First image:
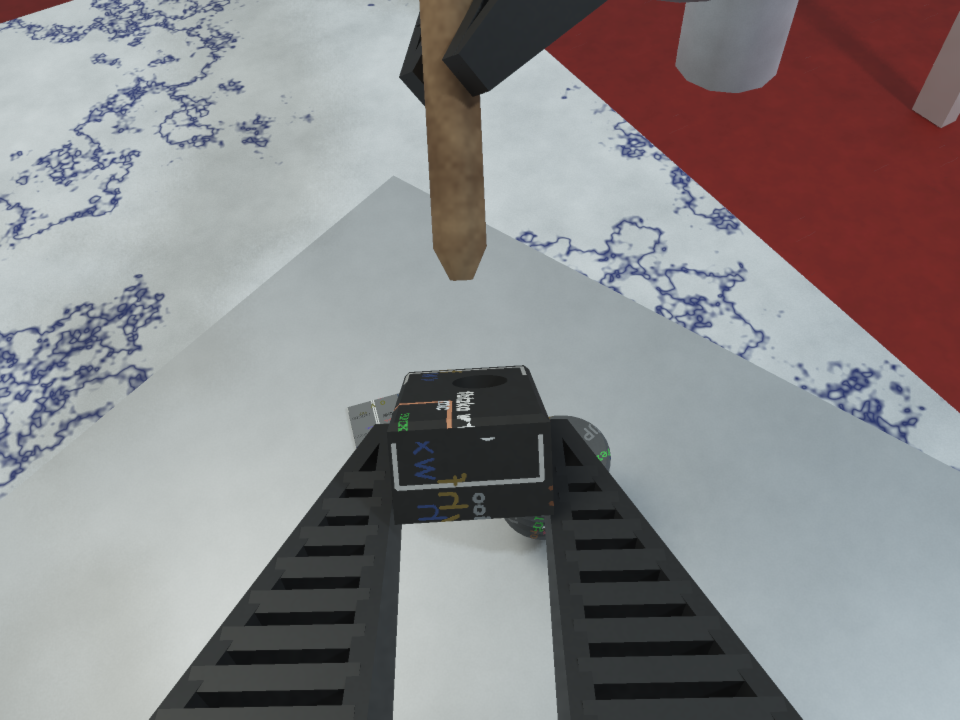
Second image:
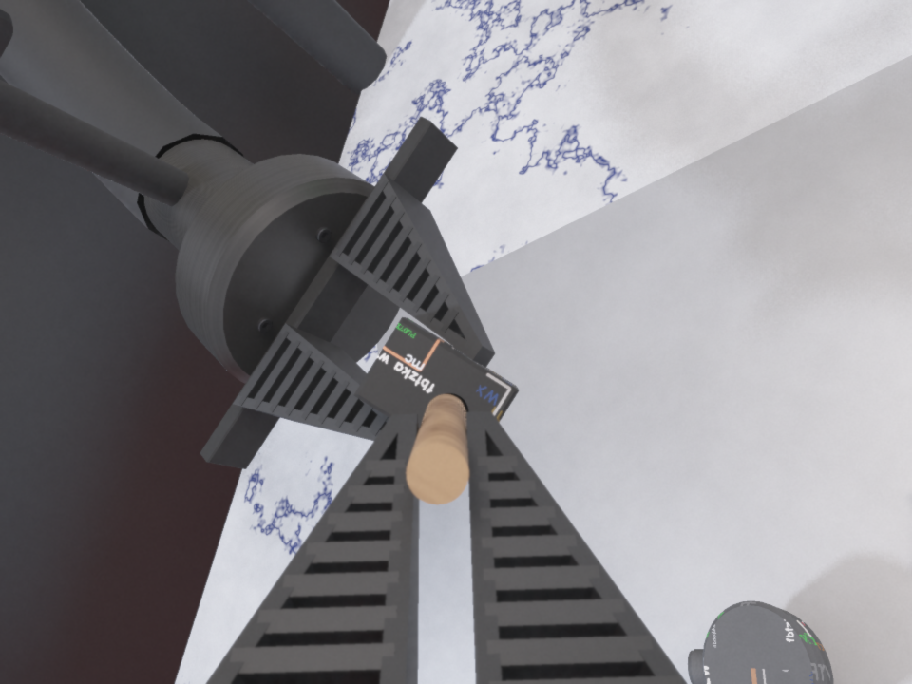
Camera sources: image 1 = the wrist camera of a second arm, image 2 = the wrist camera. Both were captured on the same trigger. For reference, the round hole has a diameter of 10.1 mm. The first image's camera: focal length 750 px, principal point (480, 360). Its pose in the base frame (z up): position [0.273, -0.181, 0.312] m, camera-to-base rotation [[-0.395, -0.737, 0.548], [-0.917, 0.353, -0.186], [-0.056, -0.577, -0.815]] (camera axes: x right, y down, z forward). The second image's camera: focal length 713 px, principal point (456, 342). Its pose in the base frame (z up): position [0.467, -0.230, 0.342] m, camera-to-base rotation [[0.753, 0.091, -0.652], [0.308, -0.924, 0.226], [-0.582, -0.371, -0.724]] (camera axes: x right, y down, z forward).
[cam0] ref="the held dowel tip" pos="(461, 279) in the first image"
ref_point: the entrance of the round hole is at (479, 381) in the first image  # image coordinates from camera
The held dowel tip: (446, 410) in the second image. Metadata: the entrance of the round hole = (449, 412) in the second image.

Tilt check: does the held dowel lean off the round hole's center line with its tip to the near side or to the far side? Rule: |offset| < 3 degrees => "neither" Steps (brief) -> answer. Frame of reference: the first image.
If it were straight, the held dowel would be seen about 84° from end-on
It's seen about 86° from end-on
Its tail end leans 86 - 84 = 2° to the far side, so its tip points to the near side
Final answer: neither

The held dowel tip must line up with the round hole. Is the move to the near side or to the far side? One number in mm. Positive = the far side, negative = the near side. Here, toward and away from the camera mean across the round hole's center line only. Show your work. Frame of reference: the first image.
Tip at (461, 279), round hole at (479, 381)
Gap along the axis ≈ 18.7 mm
Pushed straight in, it lands at (467, 384)
Its miss has a component of 1.9 px to the near side
Scale that way ≈ 1.31 px/mm
Offset = 1.9 / 1.31 = 1.5 mm
Final answer: 1.5

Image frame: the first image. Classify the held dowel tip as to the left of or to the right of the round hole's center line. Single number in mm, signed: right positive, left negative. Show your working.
Tip at (461, 279), round hole at (479, 381)
Gap along the axis ≈ 18.7 mm
Pushed straight in, it lands at (467, 384)
Its miss has a component of 12.1 px left
Scale that way ≈ 5.55 px/mm
Offset = 12.1 / 5.55 = 2.2 mm
Final answer: -2.2
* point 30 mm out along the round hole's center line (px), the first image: (470, 212)
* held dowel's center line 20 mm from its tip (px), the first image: (455, 161)
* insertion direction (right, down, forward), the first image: [0.06, 0.98, 0.21]
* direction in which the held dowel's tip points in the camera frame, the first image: [0.05, 0.98, 0.17]
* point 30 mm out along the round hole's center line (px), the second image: (444, 428)
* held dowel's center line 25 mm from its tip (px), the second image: (443, 428)
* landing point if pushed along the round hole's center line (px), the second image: (449, 402)

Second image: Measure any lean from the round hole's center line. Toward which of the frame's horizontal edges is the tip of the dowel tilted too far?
Toward the top edge

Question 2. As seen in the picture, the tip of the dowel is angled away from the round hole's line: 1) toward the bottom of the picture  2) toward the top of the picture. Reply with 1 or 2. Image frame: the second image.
2
